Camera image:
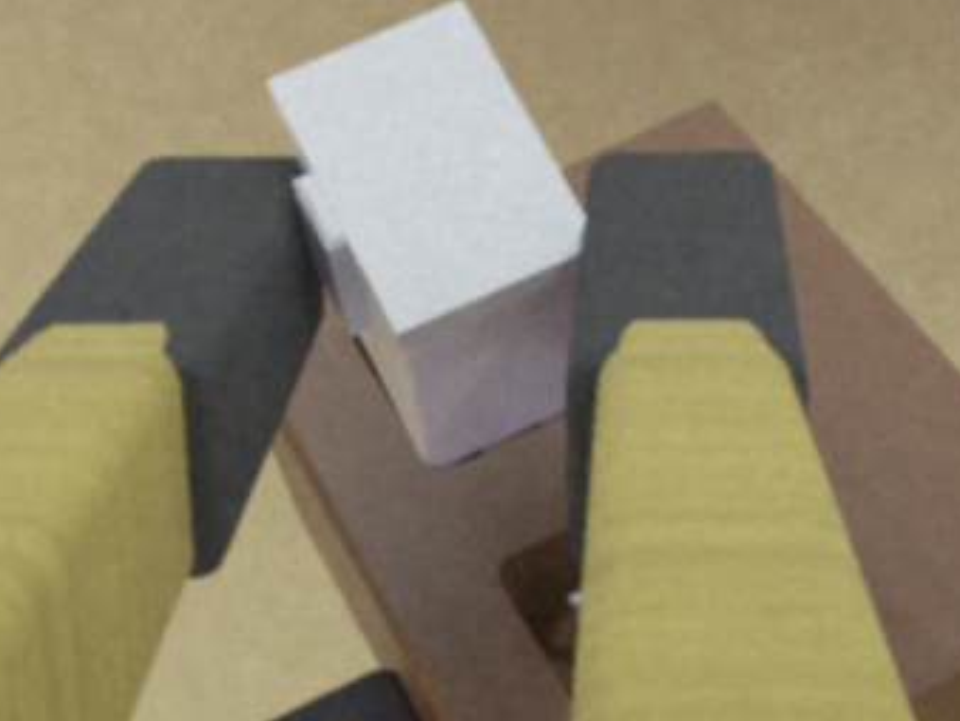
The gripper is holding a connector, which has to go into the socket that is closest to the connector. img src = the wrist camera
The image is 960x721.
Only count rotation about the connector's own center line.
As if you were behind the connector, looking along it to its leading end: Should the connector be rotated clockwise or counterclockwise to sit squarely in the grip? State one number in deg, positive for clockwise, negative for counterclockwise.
+27

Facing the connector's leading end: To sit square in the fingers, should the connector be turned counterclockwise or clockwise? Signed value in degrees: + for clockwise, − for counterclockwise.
-27

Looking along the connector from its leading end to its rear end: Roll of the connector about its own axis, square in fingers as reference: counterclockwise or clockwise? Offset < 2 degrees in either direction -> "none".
clockwise

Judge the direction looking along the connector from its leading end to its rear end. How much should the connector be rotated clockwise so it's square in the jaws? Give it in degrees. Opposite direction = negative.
-27
